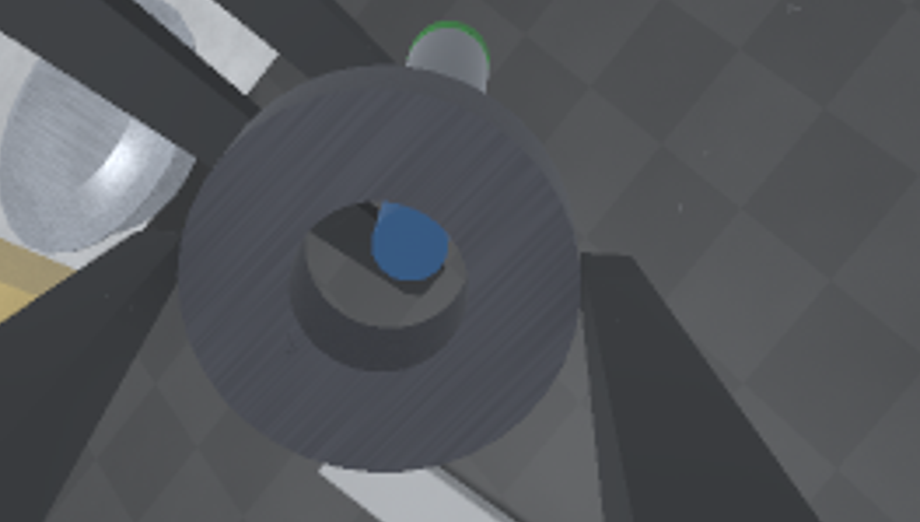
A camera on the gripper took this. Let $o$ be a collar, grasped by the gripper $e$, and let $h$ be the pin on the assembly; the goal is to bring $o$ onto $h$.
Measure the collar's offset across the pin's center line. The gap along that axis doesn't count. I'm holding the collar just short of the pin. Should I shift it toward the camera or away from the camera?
I should shift it away from the camera.
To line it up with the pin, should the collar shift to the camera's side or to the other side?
the other side
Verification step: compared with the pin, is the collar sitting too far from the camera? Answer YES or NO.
NO
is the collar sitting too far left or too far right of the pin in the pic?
too far left
